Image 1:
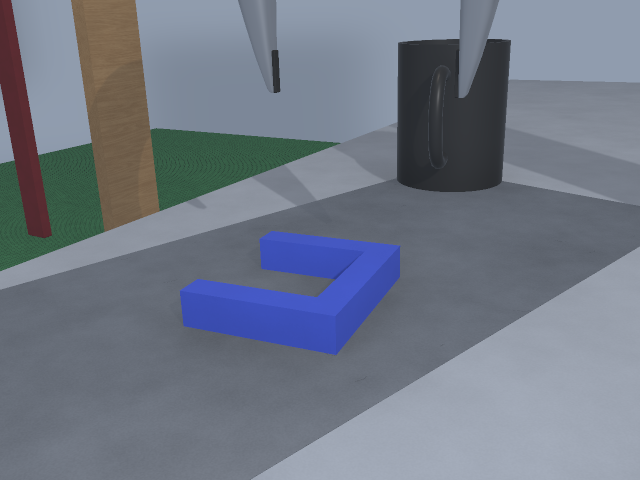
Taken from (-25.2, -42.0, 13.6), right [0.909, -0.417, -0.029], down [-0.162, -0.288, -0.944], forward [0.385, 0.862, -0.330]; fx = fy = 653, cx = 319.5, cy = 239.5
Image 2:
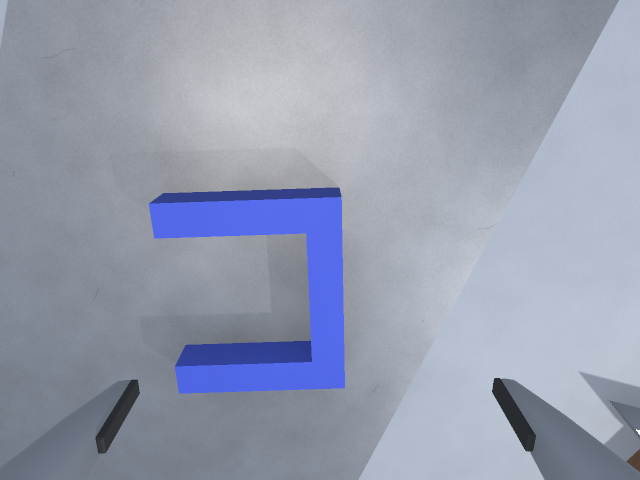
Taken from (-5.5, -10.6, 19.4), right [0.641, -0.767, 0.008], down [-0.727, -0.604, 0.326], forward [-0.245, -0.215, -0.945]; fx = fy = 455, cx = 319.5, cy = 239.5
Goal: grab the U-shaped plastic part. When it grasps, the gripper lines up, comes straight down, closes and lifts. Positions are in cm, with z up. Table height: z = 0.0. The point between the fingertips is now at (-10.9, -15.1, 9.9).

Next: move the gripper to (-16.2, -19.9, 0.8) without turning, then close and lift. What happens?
The fingers miss it, and close on air.

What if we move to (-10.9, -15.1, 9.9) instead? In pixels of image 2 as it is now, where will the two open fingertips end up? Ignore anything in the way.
(140, 384) and (491, 382)

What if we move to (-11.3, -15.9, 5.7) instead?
(197, 324) and (453, 324)

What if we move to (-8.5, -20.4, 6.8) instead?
(356, 364) and (624, 363)

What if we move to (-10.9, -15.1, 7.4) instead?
(170, 332) and (461, 331)
